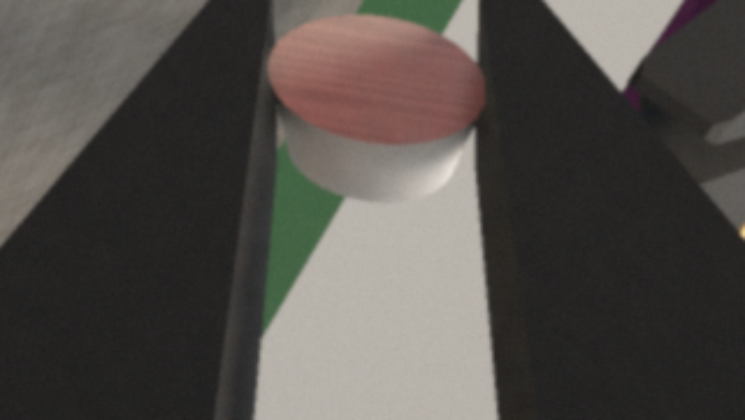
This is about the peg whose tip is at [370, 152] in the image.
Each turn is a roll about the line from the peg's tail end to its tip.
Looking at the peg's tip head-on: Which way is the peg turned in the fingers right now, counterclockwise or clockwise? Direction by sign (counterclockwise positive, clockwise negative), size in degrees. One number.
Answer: 9.2
